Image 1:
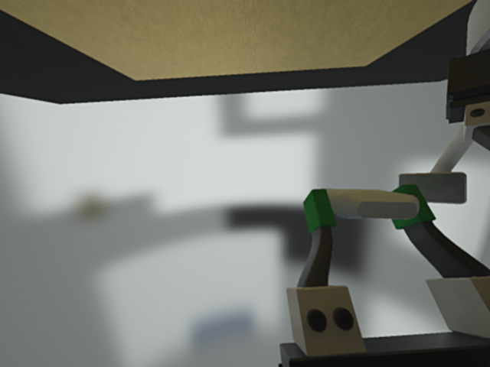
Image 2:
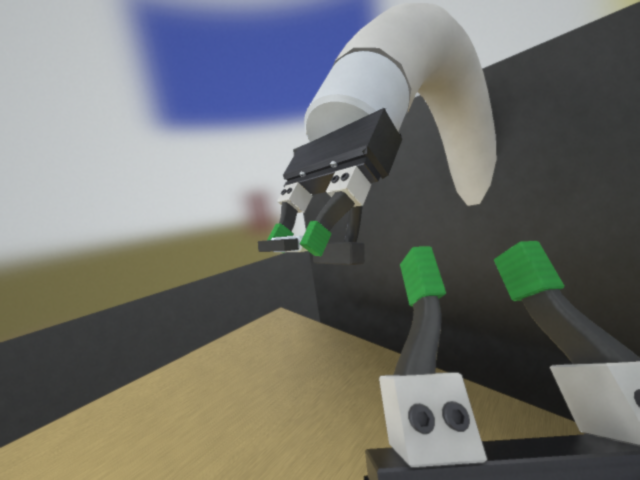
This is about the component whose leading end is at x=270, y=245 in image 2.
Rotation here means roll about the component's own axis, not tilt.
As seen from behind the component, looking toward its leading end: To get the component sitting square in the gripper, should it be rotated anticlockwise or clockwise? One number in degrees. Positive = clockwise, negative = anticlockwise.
-3
